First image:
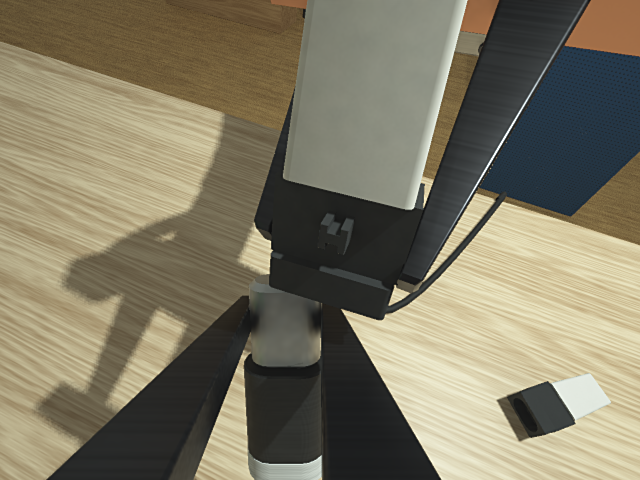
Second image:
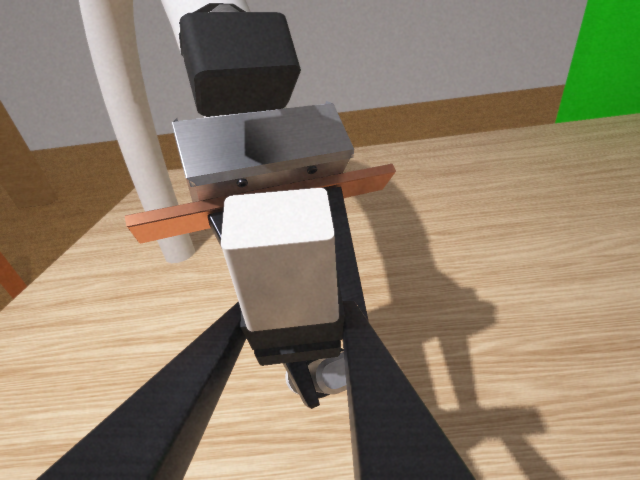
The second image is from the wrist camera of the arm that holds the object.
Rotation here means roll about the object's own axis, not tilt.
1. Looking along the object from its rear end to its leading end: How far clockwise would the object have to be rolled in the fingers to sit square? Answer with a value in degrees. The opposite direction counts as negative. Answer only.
+7.3
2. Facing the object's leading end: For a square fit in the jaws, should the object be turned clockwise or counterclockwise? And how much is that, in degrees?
counterclockwise, 7.3°
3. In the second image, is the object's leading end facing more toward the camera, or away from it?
away
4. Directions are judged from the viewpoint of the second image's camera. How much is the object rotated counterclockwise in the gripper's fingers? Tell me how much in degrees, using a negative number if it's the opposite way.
+7.3
